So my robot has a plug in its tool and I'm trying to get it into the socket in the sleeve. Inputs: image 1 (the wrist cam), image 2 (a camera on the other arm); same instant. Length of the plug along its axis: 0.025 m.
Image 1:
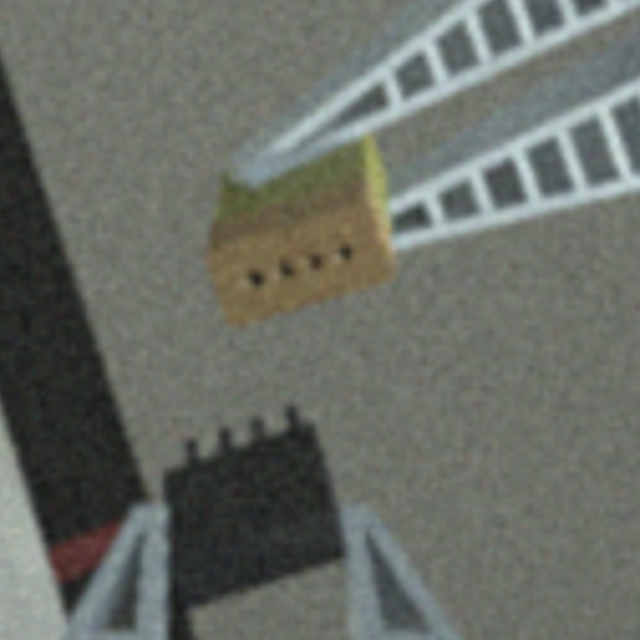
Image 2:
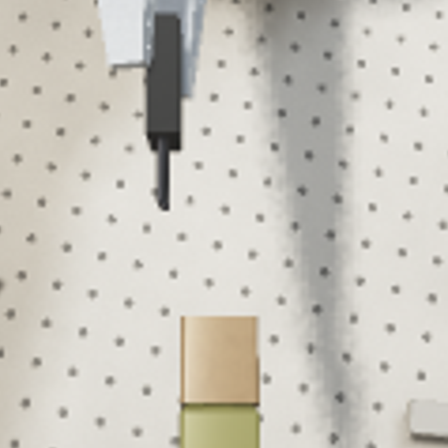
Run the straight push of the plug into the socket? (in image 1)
Not yet. Swing the plug's tail end 7° left and 3° away from the camera, pivoting on its tip. Move the plug 4.4 mm right and 10.3 mm towards the camera. Then guide it straight in.
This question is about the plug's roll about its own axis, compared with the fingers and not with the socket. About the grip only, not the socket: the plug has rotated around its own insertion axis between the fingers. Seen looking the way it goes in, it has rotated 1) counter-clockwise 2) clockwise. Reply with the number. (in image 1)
1
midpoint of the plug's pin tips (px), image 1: (240, 427)
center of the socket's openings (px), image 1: (298, 266)
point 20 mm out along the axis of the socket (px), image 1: (293, 343)
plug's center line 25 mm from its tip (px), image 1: (257, 560)
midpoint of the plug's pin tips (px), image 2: (162, 204)
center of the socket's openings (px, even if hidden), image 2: (218, 330)
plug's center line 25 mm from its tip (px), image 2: (165, 28)
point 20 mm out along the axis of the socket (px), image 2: (217, 170)
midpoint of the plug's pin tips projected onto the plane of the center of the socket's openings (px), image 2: (159, 340)
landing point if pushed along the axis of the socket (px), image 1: (250, 351)
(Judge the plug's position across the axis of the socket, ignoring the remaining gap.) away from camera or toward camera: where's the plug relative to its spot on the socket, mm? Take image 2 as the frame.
away from camera, 8.4 mm
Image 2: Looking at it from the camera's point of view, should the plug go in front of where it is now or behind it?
front
